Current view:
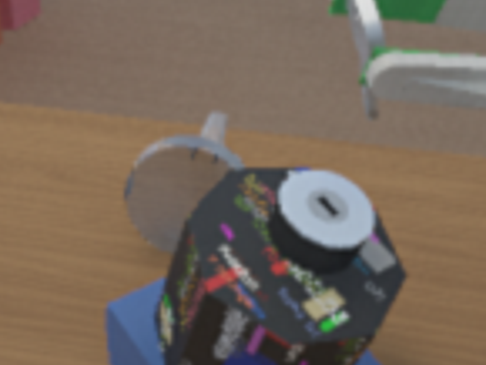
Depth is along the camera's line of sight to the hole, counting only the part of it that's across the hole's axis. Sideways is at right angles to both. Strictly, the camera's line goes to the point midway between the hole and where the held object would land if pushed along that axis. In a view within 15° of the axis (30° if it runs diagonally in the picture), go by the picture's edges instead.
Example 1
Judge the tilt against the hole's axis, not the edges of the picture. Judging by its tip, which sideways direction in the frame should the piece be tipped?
Left
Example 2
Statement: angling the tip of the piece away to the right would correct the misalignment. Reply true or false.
false
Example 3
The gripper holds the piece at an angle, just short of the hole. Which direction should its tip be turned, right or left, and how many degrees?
Left, 15 degrees
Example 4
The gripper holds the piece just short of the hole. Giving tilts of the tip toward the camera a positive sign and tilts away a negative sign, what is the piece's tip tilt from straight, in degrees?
-26°
